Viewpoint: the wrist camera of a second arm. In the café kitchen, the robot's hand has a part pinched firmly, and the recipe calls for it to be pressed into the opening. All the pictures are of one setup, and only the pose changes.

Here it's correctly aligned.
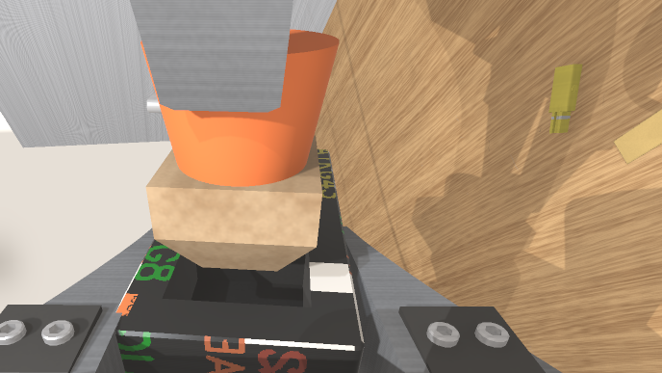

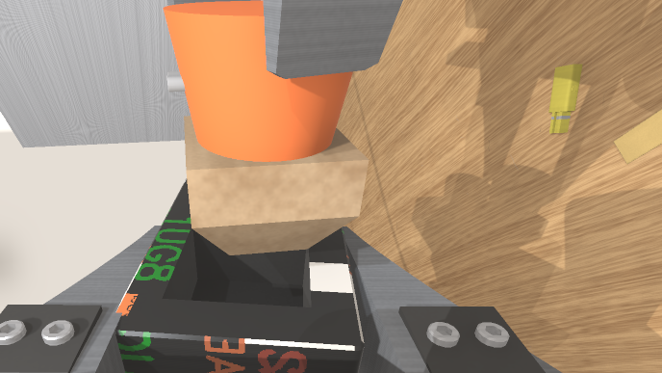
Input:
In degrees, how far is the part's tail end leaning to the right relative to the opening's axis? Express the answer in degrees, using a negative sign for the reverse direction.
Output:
0

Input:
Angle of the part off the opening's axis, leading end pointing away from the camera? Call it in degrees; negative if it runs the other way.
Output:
0

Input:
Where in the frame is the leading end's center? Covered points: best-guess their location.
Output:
(262, 232)

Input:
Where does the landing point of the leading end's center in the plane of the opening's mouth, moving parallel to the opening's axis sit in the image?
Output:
(261, 261)

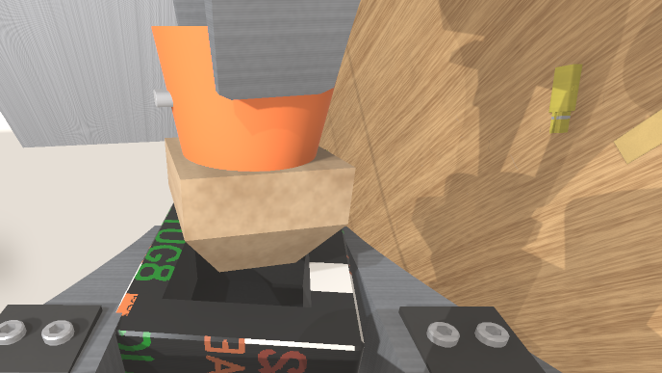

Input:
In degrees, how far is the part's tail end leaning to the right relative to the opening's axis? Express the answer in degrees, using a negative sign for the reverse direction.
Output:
1

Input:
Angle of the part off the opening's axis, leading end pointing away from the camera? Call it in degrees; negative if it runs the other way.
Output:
-6

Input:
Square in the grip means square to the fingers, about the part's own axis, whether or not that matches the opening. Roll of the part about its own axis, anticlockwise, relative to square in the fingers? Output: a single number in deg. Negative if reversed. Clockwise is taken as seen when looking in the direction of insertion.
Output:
0

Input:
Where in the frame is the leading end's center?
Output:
(248, 249)

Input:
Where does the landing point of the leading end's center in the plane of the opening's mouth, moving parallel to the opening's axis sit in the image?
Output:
(248, 268)

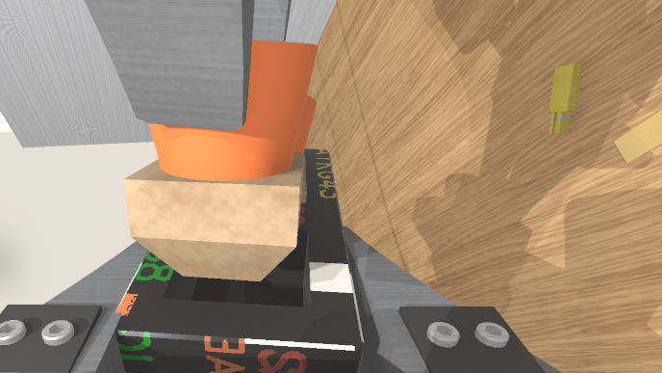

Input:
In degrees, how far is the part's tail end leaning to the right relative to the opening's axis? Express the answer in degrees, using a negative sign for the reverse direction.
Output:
1

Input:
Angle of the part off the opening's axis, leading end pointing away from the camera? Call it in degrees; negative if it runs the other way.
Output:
-10

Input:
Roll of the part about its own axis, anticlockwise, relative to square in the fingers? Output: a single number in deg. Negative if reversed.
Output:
5

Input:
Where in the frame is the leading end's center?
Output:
(228, 262)

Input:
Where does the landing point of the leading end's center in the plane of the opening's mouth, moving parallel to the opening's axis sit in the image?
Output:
(228, 270)

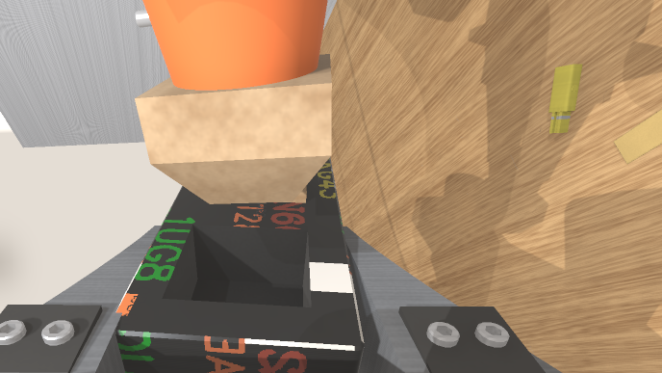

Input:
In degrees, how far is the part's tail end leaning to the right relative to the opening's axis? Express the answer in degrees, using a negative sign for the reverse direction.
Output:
-6

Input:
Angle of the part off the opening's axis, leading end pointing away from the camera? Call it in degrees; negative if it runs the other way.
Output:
-2

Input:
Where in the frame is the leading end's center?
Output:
(256, 186)

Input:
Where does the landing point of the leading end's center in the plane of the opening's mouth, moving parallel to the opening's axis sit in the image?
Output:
(255, 260)

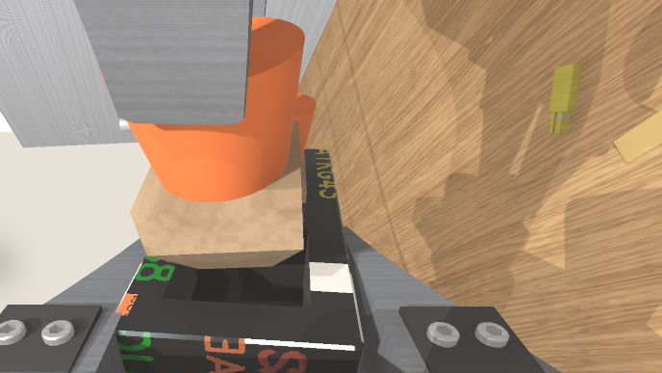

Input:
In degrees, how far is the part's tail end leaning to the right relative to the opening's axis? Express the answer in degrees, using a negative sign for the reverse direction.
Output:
-7

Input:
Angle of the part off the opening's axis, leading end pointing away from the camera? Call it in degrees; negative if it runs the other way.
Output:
9

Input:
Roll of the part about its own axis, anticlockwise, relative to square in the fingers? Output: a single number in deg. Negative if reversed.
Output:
0

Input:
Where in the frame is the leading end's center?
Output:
(238, 243)

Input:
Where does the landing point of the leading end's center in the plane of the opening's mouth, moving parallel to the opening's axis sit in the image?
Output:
(238, 254)

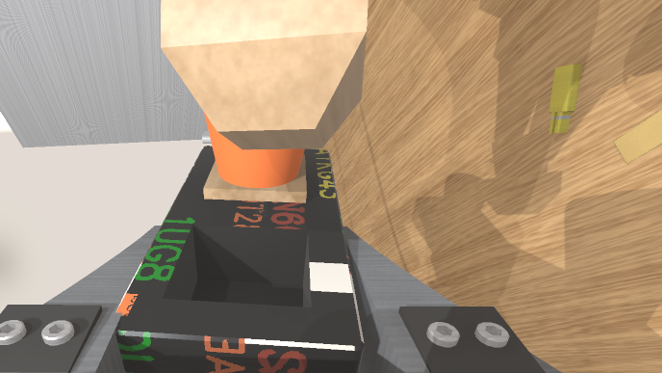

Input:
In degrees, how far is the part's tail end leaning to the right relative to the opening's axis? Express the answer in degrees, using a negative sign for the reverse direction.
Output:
1

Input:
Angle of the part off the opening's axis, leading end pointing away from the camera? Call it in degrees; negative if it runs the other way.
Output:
-30

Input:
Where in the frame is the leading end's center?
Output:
(273, 140)

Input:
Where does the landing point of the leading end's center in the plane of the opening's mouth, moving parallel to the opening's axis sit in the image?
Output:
(269, 274)

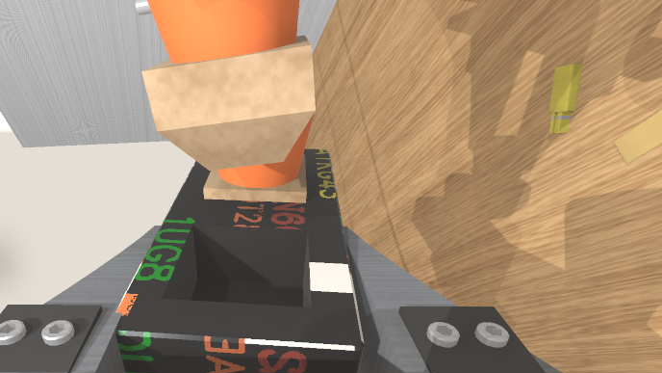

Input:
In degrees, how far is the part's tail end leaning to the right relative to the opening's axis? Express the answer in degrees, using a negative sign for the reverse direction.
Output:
-8

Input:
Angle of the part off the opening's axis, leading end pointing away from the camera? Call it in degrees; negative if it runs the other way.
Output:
-4

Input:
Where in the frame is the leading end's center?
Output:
(248, 154)

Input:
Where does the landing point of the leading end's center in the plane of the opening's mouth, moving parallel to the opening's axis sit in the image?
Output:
(248, 231)
